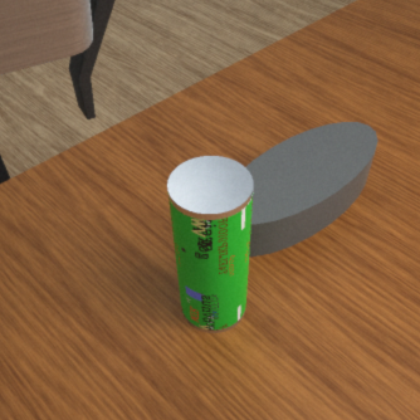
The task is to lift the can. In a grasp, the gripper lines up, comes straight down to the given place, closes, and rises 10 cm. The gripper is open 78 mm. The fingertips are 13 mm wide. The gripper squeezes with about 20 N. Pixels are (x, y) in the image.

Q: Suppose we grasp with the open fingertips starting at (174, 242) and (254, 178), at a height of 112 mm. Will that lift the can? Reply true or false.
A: true
